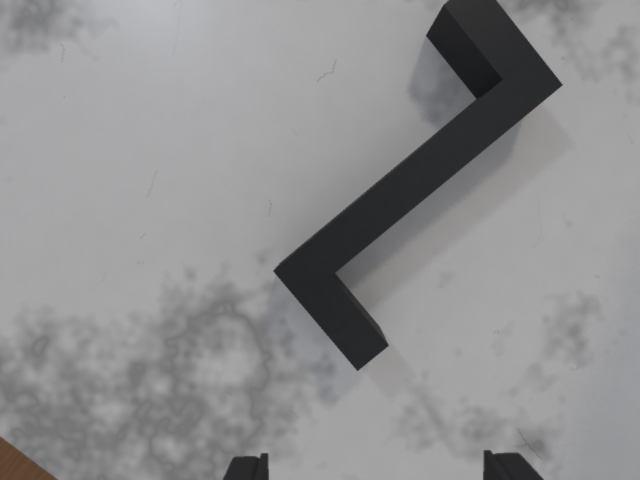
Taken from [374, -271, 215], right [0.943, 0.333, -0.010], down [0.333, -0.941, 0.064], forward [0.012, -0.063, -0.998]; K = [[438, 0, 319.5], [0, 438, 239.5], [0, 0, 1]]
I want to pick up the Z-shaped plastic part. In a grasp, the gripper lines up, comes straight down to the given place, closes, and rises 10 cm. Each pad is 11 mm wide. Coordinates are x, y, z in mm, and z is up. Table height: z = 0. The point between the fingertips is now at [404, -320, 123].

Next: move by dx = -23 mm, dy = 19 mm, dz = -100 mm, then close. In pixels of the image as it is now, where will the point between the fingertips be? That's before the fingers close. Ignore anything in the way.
[314, 281]

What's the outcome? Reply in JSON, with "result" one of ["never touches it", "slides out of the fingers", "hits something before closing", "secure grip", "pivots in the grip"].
{"result": "secure grip"}

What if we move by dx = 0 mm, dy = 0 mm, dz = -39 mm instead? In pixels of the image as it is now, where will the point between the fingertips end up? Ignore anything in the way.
[360, 398]

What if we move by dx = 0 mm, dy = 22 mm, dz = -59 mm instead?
[377, 315]

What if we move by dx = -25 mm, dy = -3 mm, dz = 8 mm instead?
[255, 468]

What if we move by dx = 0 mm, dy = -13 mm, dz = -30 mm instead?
[348, 452]

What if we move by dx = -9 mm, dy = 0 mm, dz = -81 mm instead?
[329, 345]
